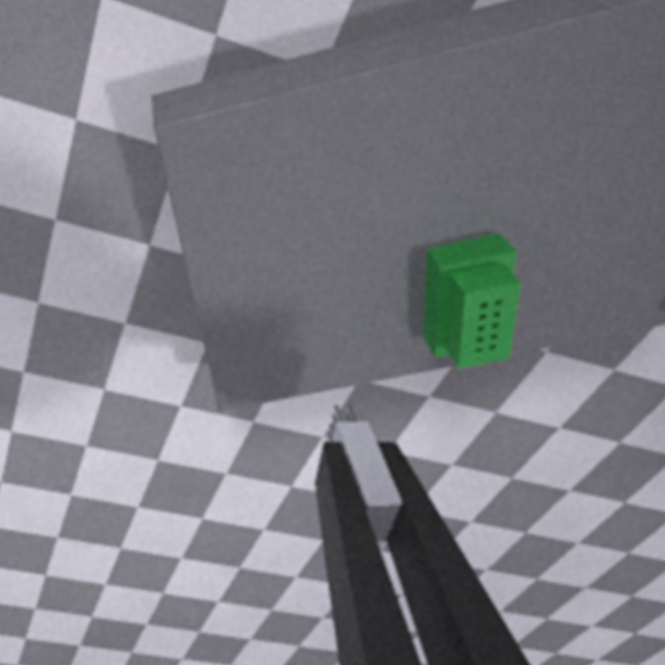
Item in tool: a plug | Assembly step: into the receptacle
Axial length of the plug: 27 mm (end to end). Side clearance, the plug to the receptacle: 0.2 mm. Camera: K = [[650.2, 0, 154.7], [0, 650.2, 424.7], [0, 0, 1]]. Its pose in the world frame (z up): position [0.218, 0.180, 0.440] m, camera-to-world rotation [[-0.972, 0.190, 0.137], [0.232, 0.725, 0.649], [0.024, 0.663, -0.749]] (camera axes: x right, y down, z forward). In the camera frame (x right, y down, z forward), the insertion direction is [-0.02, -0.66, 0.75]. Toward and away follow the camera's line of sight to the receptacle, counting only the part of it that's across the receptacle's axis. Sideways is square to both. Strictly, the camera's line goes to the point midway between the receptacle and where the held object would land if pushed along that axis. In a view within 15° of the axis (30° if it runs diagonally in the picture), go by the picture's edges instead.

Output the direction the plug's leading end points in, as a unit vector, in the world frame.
[0.02, -0.05, -1.00]
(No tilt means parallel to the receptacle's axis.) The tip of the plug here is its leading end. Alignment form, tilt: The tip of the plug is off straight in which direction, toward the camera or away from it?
The tip is off straight by 3.1° toward the camera.
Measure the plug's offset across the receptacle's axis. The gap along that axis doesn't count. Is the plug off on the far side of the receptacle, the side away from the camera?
Yes
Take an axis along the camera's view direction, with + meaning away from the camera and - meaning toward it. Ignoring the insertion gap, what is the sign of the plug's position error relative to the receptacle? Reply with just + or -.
+
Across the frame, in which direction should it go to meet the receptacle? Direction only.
right
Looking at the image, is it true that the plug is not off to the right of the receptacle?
Yes
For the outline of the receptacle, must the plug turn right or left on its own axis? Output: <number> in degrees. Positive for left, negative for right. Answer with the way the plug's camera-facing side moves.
13.5
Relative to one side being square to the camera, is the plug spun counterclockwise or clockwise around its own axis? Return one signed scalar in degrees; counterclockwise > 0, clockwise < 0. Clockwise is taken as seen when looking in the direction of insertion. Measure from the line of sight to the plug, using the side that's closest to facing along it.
-24.8
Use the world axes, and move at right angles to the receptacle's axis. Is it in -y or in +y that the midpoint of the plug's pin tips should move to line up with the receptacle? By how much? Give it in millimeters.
16 mm -y
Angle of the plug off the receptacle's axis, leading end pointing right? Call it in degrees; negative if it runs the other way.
0.0
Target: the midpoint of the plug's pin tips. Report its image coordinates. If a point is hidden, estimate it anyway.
[336, 424]
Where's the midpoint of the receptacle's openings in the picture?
[488, 327]
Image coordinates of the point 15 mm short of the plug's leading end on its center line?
[357, 478]
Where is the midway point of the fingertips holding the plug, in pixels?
[352, 457]
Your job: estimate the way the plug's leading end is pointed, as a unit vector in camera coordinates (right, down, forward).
[-0.05, -0.69, 0.72]
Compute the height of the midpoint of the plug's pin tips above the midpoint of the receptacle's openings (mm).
1
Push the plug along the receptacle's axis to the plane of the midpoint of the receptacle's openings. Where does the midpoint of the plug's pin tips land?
[335, 419]
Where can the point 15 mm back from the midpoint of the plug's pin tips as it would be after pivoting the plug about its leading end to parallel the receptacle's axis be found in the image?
[355, 476]
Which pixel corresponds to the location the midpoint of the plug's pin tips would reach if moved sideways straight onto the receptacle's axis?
[491, 331]
